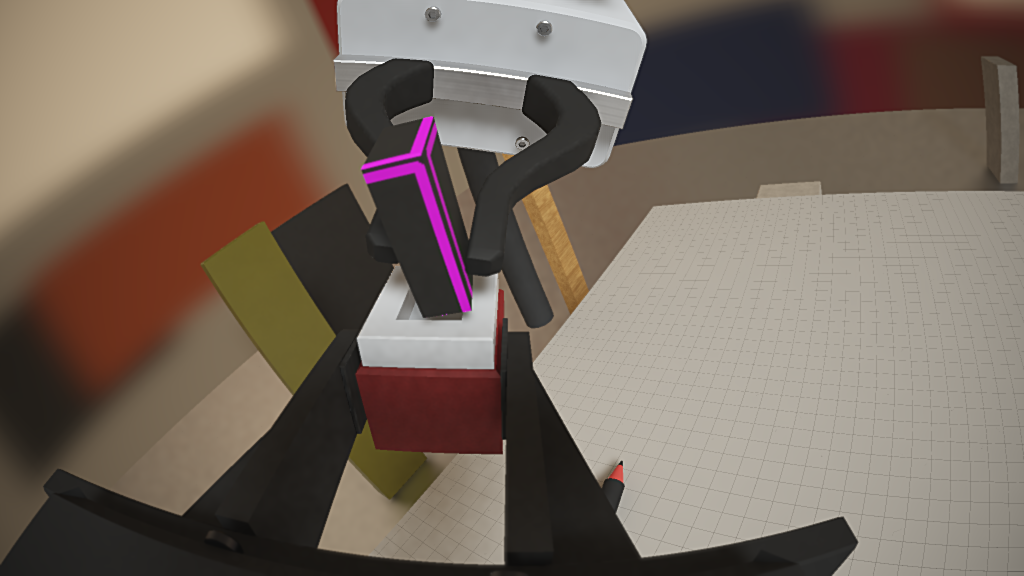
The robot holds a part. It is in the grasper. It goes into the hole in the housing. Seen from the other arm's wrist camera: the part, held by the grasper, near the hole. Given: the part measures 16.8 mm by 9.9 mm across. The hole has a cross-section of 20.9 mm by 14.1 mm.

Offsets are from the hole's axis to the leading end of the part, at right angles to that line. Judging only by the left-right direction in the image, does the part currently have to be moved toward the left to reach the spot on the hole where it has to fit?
Yes

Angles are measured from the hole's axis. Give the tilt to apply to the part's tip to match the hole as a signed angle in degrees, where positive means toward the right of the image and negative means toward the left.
-12°

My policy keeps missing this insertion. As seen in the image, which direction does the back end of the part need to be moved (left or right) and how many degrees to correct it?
Right, 12 degrees

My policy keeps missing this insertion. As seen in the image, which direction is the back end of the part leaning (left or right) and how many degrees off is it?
Left, 12 degrees

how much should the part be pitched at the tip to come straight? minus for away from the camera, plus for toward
+13°

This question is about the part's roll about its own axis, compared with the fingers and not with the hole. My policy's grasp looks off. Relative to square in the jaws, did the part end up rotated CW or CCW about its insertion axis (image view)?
CCW

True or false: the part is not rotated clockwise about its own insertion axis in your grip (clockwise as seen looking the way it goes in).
True

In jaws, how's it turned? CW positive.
-5°

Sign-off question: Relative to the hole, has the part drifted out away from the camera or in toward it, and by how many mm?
In toward the camera, 6.9 mm

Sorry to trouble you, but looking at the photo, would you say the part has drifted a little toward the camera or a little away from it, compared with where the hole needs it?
toward
